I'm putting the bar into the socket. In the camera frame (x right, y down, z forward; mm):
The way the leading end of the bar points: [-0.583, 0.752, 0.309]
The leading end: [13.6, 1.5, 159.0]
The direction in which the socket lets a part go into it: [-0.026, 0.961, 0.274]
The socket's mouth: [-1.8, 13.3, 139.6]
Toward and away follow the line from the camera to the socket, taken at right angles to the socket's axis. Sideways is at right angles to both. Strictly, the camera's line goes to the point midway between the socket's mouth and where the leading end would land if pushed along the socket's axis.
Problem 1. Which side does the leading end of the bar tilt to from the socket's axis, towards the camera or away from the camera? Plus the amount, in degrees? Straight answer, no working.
4.4° away
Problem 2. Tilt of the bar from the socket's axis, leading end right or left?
left
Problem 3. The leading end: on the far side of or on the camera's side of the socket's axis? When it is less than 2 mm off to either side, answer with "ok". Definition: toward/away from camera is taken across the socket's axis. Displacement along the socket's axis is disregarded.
far side
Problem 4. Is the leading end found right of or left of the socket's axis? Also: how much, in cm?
1.41 cm right
